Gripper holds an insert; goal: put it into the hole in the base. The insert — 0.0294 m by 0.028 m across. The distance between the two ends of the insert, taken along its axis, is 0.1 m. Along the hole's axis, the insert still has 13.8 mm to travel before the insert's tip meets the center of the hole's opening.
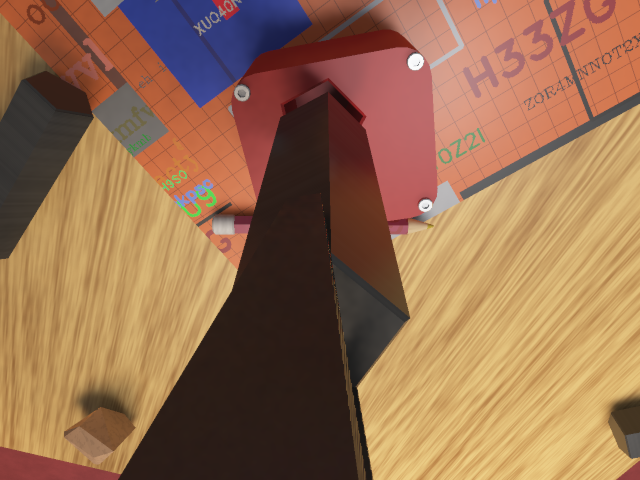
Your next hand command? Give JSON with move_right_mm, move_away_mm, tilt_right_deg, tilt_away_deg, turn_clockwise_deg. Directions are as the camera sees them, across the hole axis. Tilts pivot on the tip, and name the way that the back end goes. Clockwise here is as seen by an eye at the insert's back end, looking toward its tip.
{"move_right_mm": 0.1, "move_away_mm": 0.0, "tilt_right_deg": 0, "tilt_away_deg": 0, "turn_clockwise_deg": 0}
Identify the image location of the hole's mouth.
(321, 123)
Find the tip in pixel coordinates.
(321, 135)
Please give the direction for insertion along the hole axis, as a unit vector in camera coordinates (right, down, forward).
[0.01, -0.51, 0.86]
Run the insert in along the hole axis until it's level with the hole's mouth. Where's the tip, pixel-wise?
(321, 123)
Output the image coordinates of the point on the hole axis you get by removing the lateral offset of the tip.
(321, 135)
